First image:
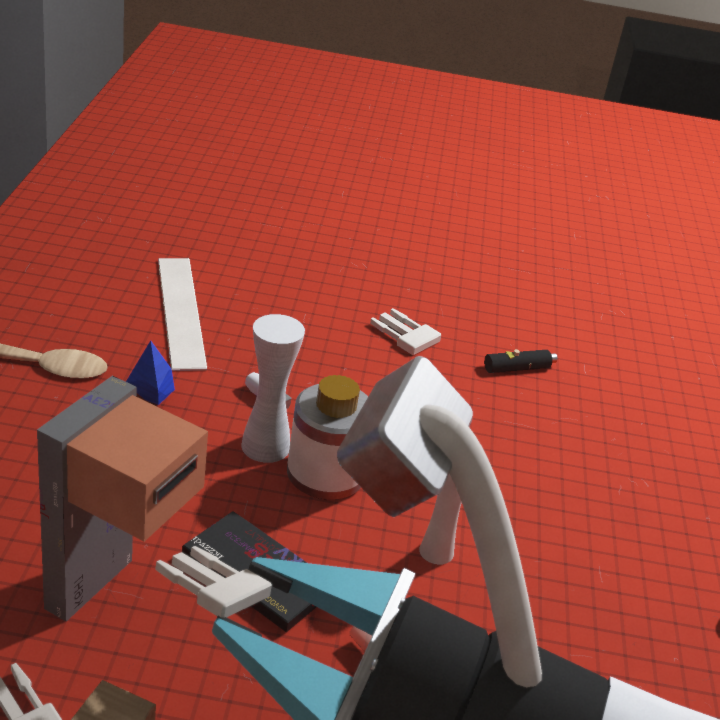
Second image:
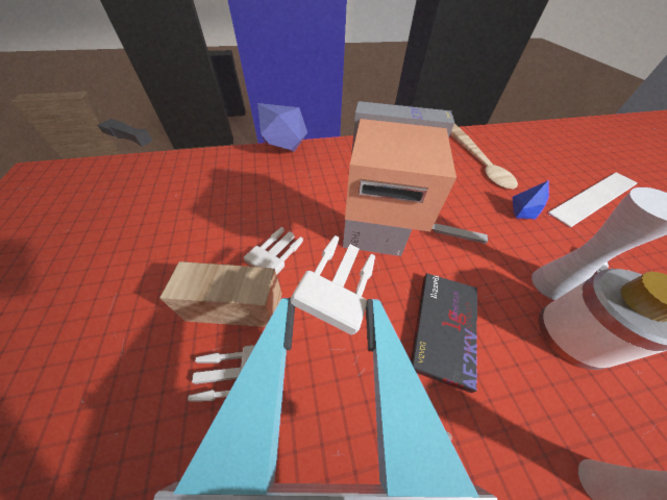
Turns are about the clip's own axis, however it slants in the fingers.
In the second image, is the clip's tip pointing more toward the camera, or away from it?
away

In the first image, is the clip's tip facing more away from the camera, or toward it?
away

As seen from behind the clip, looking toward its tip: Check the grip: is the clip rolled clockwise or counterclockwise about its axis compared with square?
clockwise

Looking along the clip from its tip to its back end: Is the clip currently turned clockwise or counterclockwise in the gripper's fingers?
counterclockwise
